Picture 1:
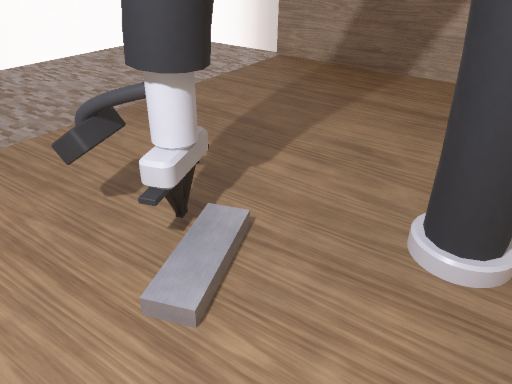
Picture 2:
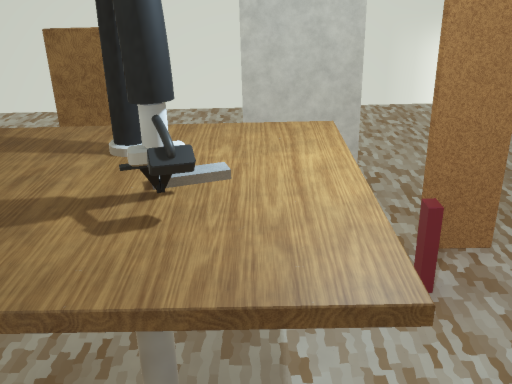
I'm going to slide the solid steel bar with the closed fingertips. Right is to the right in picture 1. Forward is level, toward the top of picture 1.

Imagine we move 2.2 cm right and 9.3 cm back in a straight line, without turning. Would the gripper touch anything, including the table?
Yes.
